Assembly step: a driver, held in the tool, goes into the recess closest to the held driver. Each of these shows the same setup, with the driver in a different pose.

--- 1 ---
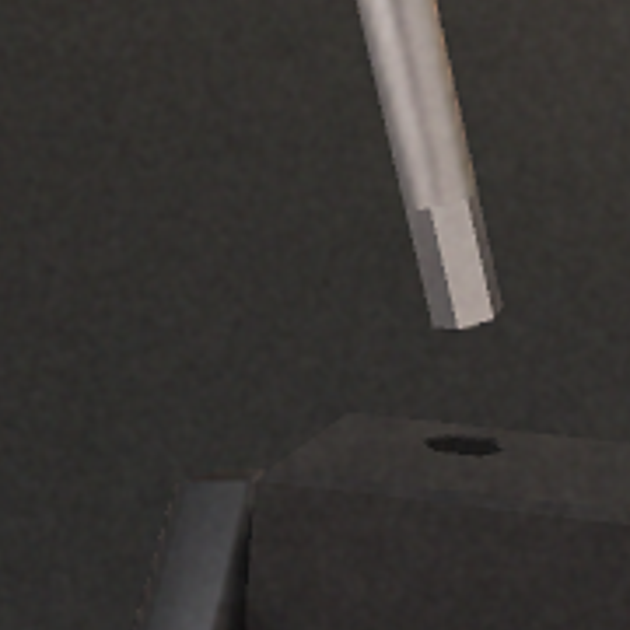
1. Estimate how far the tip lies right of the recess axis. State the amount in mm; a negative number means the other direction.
-0.5
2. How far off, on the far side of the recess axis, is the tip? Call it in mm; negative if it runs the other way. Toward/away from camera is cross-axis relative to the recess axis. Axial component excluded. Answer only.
+1.5
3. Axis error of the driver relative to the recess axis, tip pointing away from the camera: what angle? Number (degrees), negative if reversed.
+8
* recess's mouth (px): (465, 444)
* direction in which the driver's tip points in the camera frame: [0.20, 0.96, 0.19]

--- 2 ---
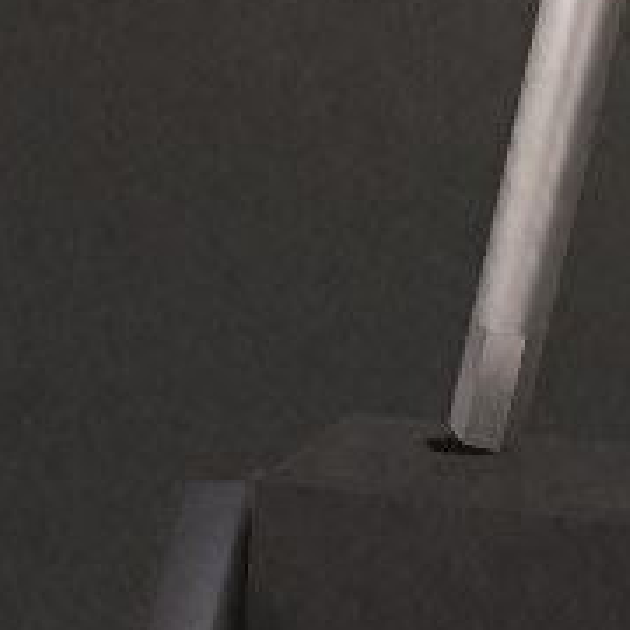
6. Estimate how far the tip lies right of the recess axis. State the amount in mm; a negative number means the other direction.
+1.4
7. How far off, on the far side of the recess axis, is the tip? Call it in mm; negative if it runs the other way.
-0.3
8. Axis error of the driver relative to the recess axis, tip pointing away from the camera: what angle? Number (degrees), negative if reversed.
+16
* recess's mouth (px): (465, 444)
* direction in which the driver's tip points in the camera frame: [-0.22, 0.93, 0.29]

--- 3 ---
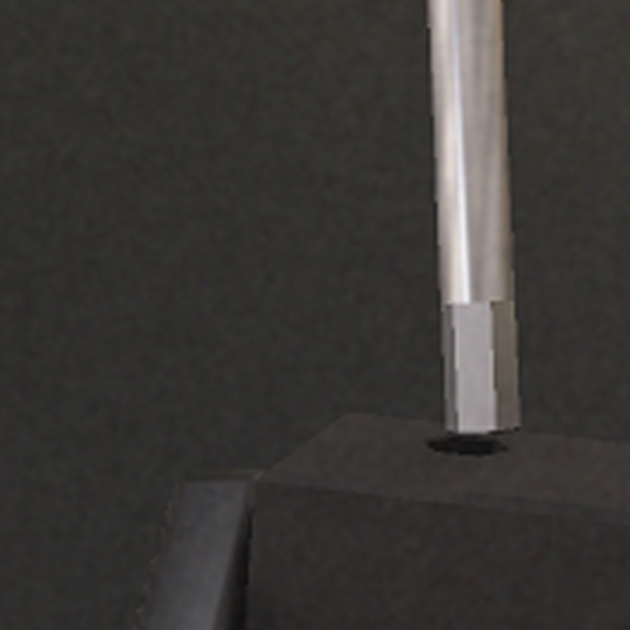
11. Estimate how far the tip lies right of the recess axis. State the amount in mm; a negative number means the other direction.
+1.3
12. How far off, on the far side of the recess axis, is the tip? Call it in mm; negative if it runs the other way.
-0.9
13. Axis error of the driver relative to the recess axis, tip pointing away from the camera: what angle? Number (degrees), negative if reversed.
-8
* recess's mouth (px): (465, 444)
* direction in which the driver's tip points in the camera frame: [0.05, 0.99, -0.09]

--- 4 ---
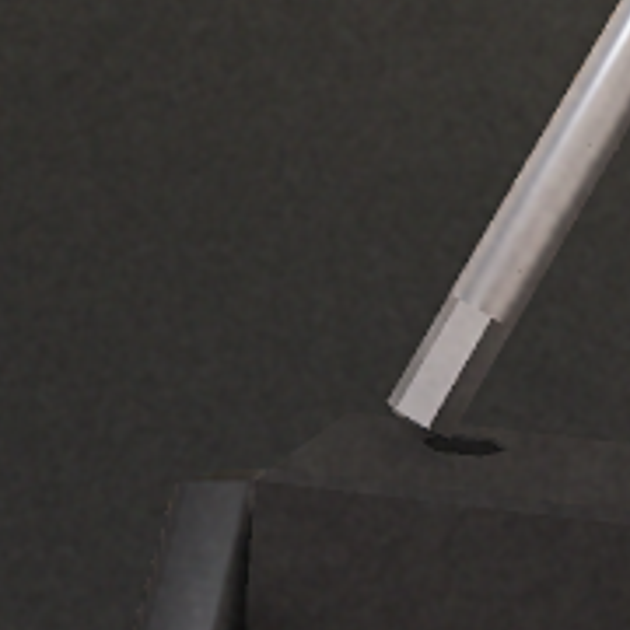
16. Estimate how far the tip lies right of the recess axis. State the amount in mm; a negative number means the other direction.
-3.9
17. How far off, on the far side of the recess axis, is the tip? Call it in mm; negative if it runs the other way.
+0.9
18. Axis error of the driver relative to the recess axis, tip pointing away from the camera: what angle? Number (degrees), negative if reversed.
-9
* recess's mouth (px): (465, 444)
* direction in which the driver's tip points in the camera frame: [-0.49, 0.86, -0.14]

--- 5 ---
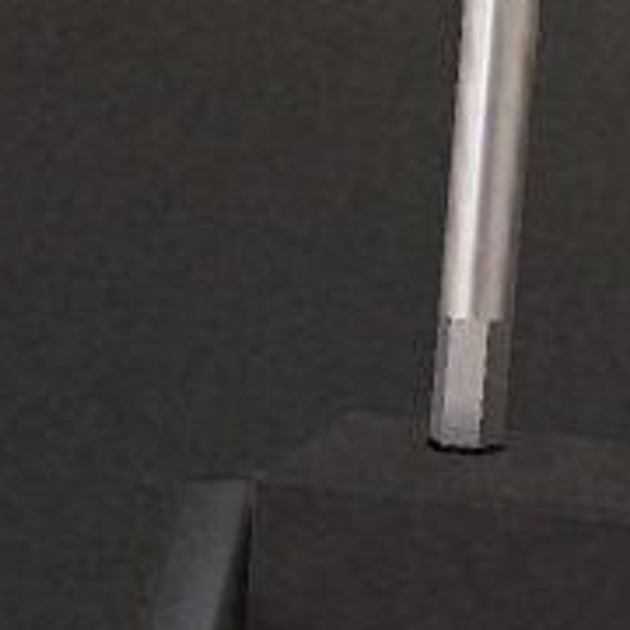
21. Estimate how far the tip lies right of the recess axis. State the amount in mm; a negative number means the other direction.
0.0
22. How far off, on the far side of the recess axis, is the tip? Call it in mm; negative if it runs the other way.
0.0
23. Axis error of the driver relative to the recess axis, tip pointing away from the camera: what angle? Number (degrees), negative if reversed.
0
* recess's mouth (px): (465, 444)
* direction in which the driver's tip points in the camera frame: [-0.08, 1.00, 0.04]

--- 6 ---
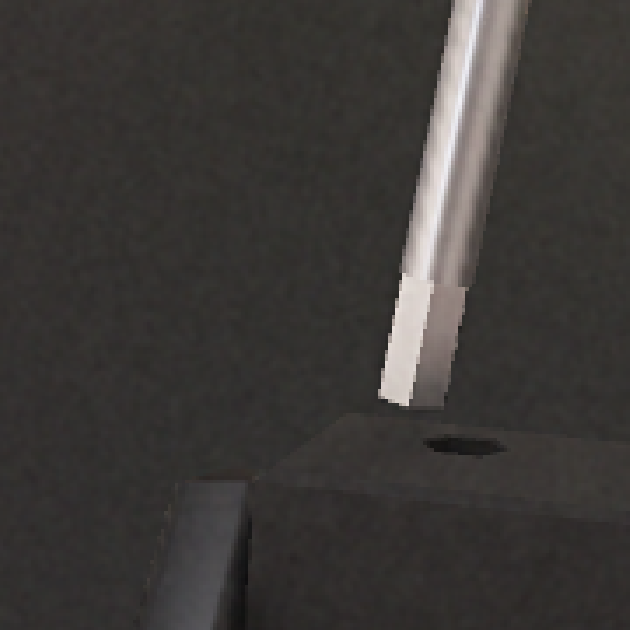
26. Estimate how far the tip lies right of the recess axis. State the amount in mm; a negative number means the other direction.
-4.4
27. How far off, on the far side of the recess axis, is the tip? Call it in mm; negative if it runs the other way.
+1.1
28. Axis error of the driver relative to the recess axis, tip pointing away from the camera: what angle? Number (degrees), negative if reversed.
+1
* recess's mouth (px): (465, 444)
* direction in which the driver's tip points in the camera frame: [-0.20, 0.98, 0.05]

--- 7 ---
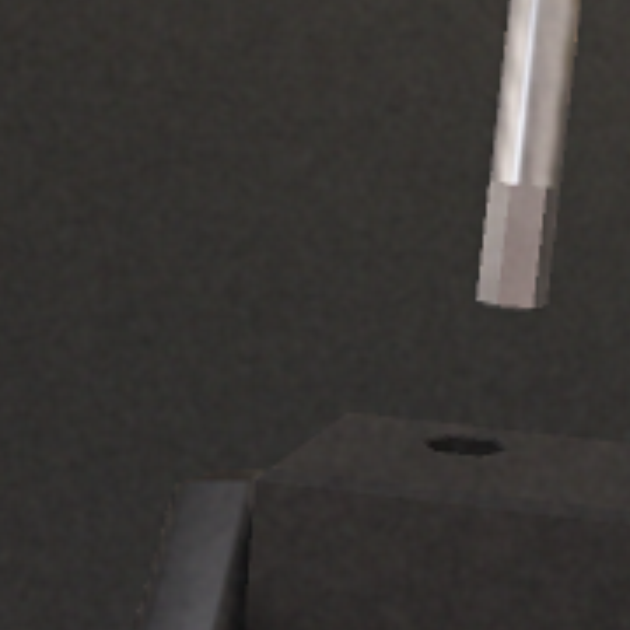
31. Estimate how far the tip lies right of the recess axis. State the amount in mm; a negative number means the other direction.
+2.7
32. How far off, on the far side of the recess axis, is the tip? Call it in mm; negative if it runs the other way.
+4.9
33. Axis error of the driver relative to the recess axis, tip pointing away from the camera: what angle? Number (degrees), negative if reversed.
-2
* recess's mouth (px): (465, 444)
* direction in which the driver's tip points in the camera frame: [-0.11, 0.99, 0.00]

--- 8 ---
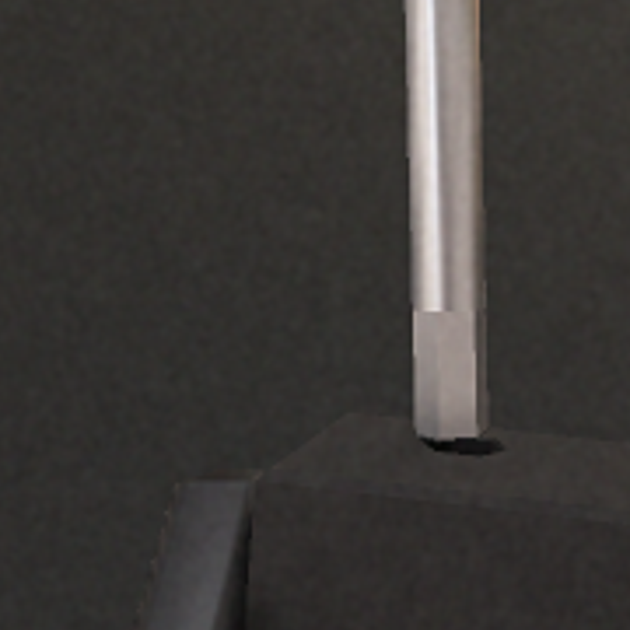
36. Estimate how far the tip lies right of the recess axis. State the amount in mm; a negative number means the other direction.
-1.1
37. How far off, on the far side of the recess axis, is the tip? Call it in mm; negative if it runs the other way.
+0.8
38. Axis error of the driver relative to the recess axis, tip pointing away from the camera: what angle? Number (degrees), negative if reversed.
-2
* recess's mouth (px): (465, 444)
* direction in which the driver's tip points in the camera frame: [0.02, 1.00, 0.01]
